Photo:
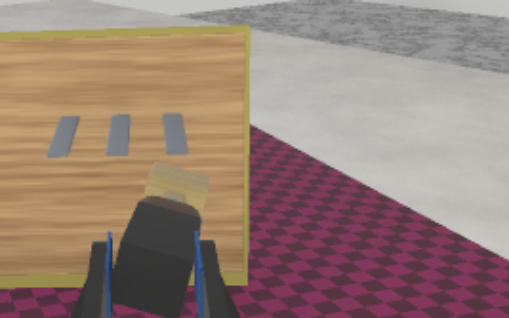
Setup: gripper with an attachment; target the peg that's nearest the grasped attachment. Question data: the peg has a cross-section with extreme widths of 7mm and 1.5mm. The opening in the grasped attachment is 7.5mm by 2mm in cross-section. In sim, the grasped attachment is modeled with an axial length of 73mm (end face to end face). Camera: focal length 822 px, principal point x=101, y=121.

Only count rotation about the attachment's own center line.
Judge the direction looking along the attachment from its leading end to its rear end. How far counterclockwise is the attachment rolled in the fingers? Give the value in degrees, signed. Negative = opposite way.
+15
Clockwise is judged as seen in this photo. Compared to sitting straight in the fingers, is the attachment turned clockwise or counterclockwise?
clockwise
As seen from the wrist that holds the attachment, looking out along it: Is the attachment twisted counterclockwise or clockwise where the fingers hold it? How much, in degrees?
clockwise, 15°
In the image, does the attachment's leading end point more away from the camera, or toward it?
away
